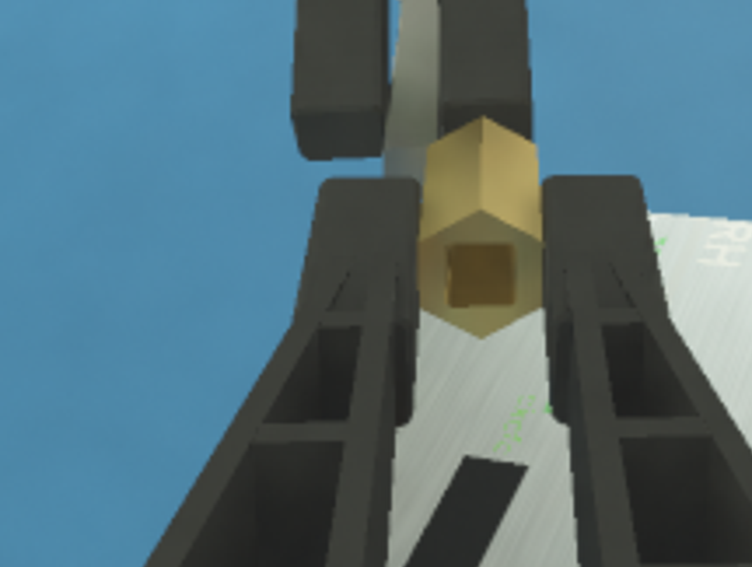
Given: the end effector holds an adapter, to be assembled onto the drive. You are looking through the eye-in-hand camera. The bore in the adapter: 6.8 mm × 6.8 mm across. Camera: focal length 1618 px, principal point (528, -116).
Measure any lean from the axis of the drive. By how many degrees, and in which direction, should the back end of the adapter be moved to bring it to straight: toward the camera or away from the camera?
2°, away from the camera

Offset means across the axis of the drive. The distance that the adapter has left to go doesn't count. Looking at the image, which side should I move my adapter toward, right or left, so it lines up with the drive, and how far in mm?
Left, 7.8 mm

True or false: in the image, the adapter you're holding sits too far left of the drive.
False

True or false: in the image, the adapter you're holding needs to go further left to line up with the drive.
True
